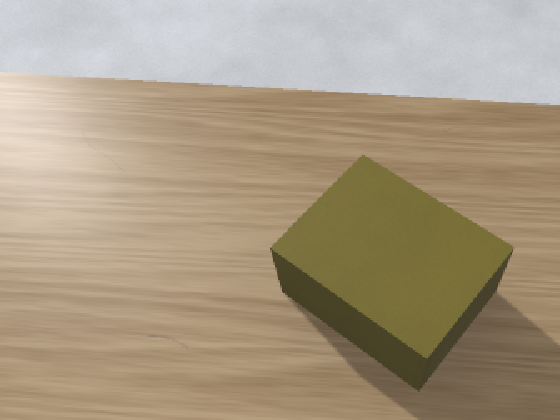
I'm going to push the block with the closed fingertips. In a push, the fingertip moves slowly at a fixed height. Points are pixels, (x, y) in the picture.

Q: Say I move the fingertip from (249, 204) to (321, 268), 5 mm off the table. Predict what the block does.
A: It slides, and turns counterclockwise by about 10° (seen from above).
